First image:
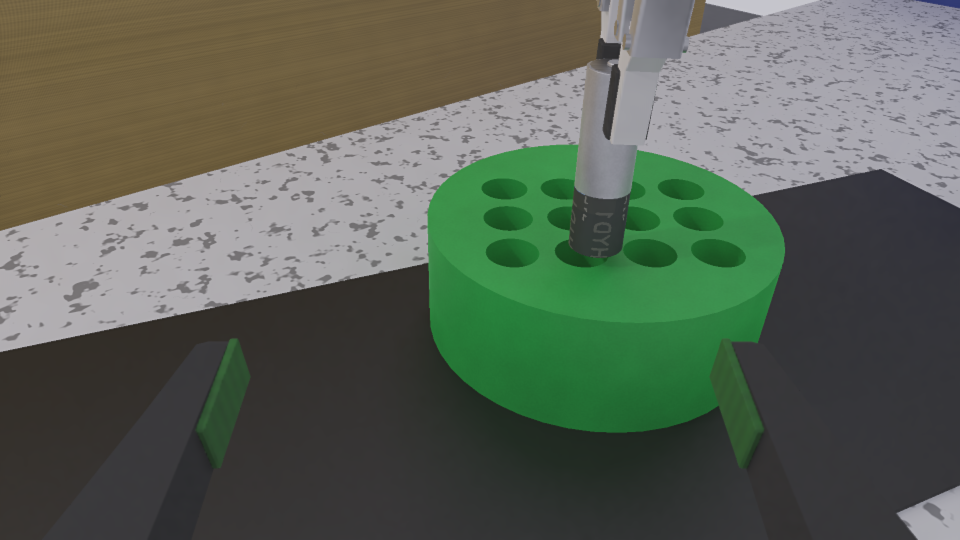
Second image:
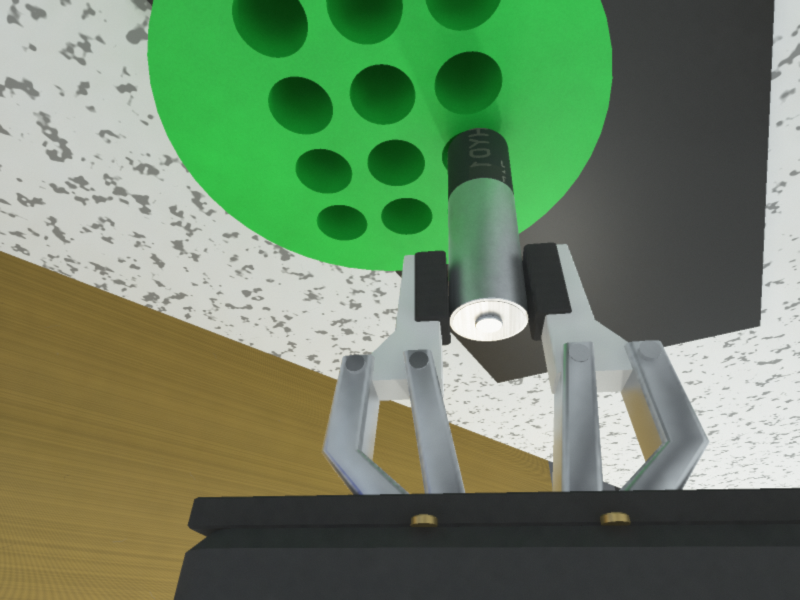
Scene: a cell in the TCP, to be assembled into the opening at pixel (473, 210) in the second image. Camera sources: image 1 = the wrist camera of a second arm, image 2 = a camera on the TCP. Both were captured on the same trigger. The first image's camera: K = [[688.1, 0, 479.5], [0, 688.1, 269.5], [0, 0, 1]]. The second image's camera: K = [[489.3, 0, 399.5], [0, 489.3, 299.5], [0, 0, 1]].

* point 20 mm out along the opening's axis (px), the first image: [514, 208]
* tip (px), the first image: [595, 244]
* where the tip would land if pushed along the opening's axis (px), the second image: [476, 144]
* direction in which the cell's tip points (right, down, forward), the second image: [0.05, -0.82, 0.58]
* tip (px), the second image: [477, 153]
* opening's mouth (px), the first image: [512, 252]
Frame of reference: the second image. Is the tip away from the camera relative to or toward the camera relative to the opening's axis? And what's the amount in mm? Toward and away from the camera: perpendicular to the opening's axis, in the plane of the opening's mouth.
toward, 32.1 mm
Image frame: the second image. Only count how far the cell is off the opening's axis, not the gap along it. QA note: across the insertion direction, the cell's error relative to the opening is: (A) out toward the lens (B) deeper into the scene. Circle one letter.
A
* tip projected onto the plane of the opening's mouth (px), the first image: [593, 255]
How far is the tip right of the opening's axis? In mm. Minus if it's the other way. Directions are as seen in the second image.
3.7
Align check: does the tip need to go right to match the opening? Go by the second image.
no
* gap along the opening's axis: 4.9 mm
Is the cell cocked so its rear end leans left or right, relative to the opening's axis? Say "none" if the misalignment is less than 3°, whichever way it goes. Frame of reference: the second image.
none
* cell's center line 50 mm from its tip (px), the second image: [484, 263]
